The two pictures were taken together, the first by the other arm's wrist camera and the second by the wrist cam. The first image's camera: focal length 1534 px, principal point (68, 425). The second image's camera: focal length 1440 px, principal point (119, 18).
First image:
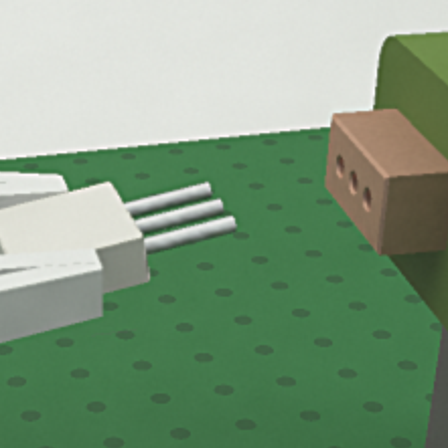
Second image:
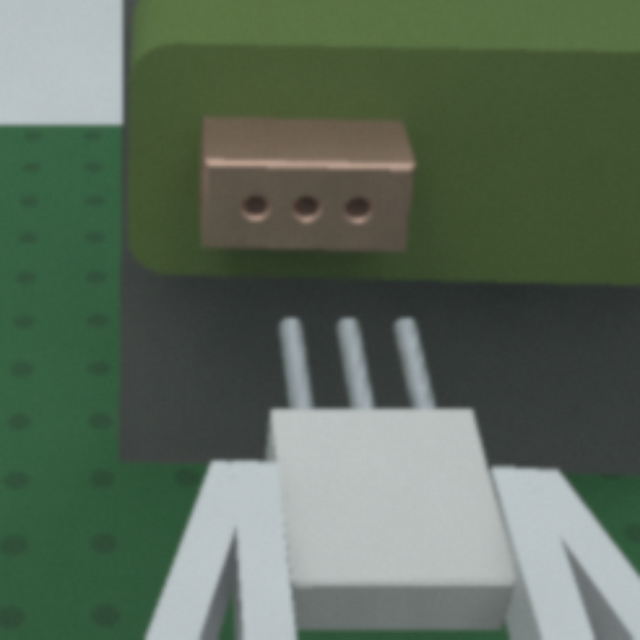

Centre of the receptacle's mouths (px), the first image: (353, 182)
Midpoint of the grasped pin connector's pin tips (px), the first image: (221, 206)
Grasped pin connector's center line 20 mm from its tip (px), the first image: (64, 246)
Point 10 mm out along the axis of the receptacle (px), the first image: (276, 188)
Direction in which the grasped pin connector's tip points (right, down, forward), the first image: [0.96, -0.26, 0.09]
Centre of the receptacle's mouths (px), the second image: (306, 208)
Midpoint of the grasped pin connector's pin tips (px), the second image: (347, 326)
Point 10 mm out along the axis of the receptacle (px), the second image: (316, 267)
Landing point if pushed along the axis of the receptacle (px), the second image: (327, 216)
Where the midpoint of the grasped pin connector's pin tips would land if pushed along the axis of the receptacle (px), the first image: (358, 195)

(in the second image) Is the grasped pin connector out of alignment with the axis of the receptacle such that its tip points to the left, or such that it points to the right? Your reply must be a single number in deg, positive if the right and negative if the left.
0

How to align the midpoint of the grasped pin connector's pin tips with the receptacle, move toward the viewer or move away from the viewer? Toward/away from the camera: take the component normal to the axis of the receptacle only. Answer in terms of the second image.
Toward

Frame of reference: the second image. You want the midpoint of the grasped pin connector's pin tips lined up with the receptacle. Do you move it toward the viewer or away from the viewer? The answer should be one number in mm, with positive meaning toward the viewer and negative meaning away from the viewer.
1.3

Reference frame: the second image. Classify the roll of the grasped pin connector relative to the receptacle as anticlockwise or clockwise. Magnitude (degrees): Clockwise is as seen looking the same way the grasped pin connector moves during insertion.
0°

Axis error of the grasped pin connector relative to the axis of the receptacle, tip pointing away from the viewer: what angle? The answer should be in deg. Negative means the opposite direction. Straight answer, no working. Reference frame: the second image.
-10

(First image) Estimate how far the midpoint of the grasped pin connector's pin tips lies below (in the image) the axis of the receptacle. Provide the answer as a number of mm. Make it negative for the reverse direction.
1.7

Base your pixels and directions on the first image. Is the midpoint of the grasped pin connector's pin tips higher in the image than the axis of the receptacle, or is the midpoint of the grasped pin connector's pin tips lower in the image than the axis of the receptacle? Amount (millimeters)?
Lower, 1.7 mm
